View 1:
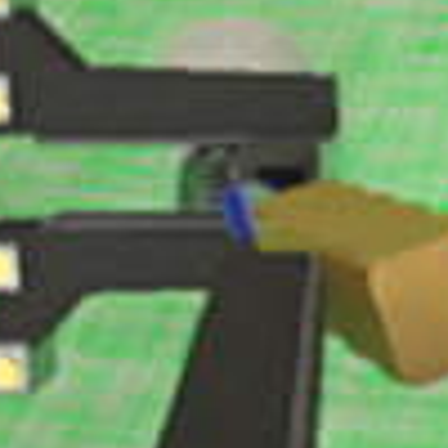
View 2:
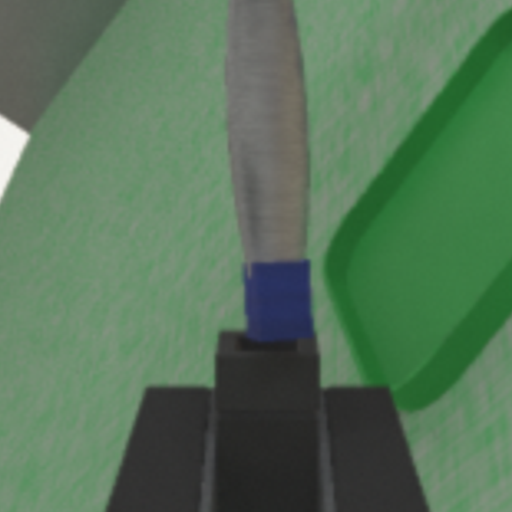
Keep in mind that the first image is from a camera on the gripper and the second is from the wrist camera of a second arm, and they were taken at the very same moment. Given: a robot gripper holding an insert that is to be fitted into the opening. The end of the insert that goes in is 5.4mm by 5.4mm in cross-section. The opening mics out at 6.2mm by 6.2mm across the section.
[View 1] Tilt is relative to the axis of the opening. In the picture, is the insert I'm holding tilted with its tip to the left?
Yes
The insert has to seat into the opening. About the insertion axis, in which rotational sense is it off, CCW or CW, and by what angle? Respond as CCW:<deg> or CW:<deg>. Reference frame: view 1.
CCW:16
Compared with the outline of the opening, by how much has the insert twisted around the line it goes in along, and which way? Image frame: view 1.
Anticlockwise, 16°.
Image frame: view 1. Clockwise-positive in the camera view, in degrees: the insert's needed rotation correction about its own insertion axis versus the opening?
16°
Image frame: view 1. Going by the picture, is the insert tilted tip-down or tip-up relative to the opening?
tip-down
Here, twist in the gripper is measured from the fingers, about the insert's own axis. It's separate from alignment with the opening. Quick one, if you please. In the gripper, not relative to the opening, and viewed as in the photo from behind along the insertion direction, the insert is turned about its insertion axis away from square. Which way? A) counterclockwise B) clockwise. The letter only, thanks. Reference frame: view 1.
A
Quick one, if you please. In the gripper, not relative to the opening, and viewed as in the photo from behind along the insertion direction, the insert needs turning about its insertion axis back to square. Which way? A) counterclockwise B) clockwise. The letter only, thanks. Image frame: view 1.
B
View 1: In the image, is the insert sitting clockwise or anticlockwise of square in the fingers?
anticlockwise
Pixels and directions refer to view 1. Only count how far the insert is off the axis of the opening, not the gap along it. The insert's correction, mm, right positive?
5 mm
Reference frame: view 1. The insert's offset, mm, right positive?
-5 mm
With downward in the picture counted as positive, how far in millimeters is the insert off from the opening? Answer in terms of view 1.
+1 mm
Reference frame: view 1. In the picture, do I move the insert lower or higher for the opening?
Move it higher in the picture.
